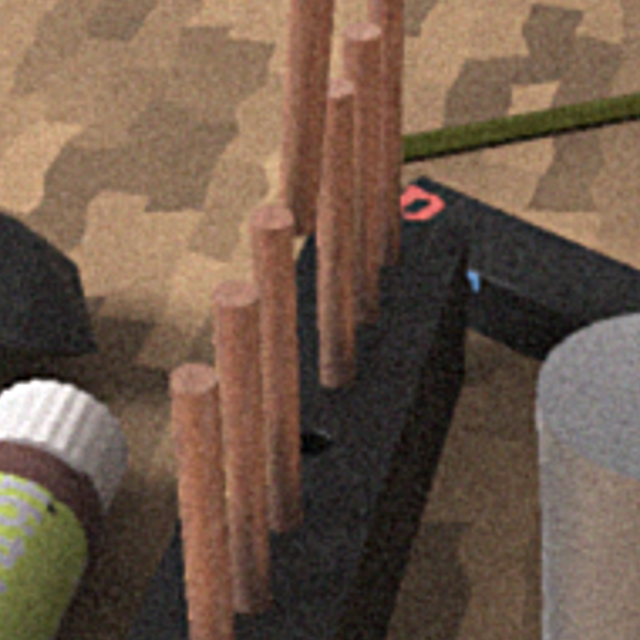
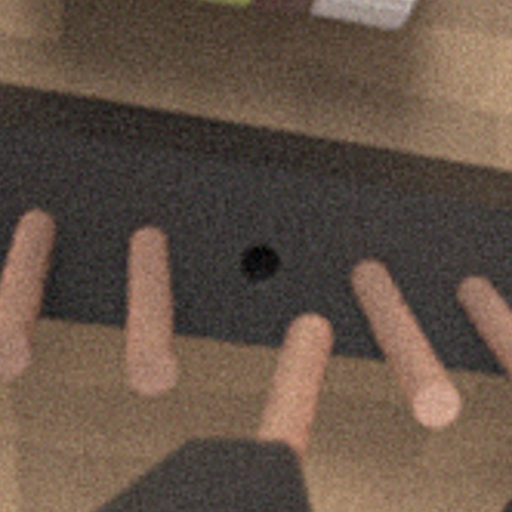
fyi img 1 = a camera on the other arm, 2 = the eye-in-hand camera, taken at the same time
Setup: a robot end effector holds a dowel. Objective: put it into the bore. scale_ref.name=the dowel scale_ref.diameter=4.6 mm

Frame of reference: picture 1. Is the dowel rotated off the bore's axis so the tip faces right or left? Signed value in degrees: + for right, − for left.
-4

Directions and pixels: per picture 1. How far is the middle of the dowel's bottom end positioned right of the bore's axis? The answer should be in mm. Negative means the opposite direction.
-1.0

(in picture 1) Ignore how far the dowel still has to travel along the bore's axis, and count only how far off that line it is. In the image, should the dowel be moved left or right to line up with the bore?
Right

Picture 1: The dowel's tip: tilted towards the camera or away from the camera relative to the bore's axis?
Away

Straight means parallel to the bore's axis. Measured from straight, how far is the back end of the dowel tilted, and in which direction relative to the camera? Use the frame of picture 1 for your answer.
14°, toward the camera

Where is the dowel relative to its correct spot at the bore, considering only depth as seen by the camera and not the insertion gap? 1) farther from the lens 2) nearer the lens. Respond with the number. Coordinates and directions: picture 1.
1

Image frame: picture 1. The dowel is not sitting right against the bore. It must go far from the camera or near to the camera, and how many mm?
Near to the camera, by 2.8 mm.
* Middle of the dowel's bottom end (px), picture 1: (297, 222)
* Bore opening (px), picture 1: (311, 443)
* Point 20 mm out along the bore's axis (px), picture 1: (308, 309)
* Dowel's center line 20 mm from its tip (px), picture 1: (306, 91)
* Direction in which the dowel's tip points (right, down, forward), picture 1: [-0.05, 0.59, 0.81]
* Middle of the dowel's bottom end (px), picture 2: (310, 336)
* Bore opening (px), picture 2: (260, 265)
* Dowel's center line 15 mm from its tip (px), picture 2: (292, 403)
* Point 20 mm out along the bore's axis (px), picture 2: (275, 317)
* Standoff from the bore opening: 30.3 mm
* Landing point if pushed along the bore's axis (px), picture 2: (282, 254)
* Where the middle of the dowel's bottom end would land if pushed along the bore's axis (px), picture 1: (302, 429)

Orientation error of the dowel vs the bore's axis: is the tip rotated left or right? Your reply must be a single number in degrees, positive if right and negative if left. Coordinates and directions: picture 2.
15

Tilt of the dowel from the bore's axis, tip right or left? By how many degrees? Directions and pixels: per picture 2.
15° right
